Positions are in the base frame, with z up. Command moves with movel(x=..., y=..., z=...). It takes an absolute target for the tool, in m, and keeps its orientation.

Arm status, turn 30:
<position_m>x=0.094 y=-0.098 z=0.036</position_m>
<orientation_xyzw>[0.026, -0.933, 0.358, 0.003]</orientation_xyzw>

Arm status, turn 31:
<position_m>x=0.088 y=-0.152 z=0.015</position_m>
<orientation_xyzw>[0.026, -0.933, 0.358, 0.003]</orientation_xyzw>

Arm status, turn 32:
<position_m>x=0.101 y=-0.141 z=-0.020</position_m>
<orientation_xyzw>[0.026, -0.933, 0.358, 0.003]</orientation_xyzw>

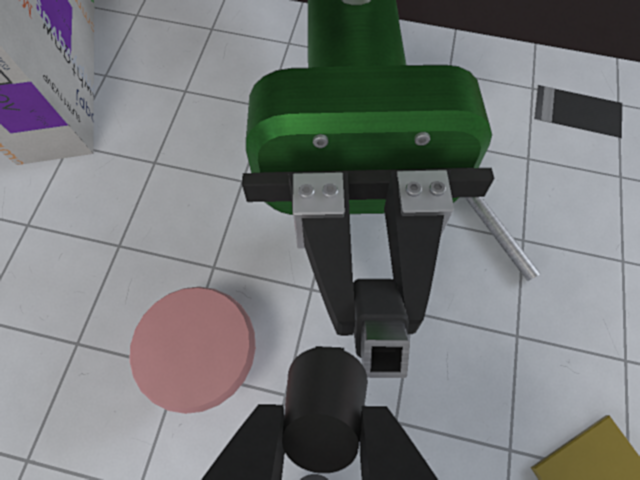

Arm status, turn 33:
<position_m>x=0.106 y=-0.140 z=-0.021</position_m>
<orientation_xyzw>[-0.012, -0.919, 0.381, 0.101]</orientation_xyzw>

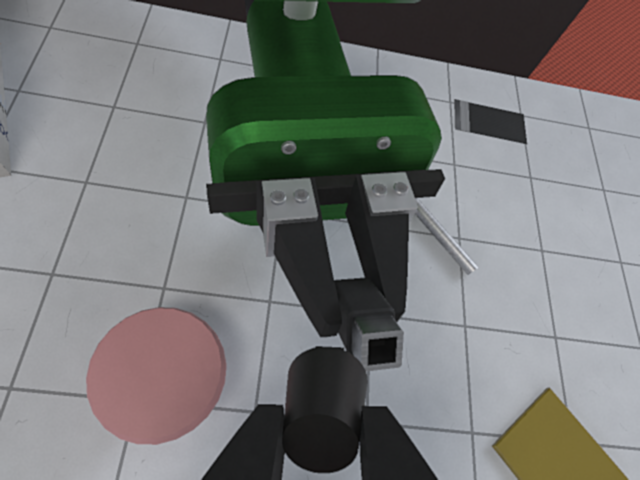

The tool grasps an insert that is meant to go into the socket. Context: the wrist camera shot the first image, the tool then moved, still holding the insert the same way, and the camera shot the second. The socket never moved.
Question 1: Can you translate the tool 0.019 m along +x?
movel(x=0.125, y=-0.140, z=-0.021)
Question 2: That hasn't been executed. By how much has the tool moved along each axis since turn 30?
x=0.012 y=-0.042 z=-0.057
